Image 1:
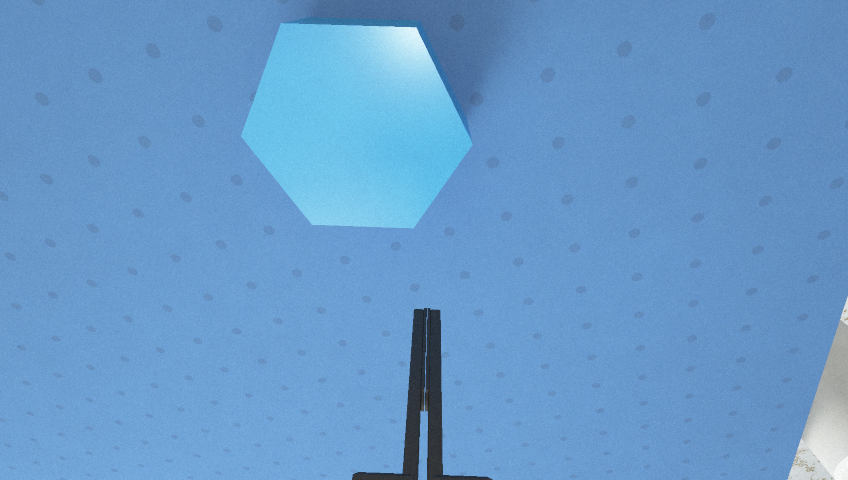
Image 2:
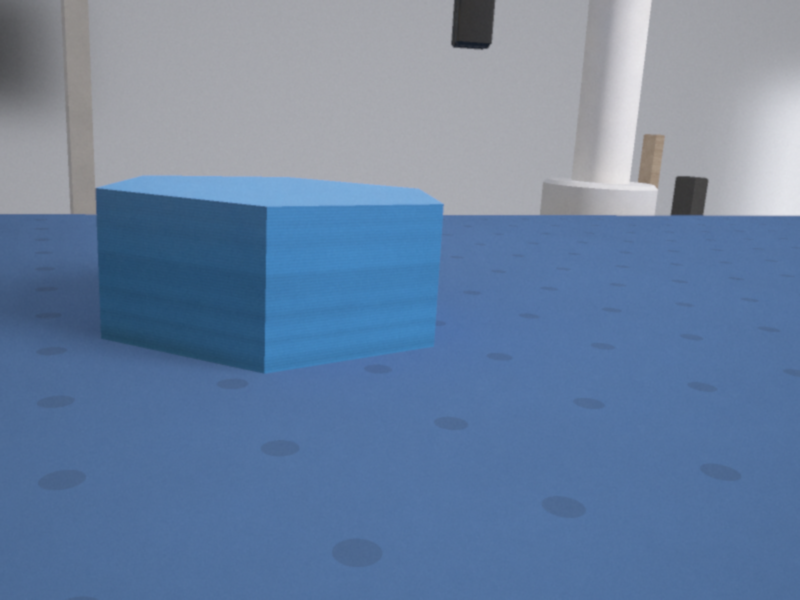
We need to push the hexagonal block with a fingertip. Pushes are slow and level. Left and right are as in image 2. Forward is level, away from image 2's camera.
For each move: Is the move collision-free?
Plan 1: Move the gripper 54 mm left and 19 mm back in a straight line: Yes.
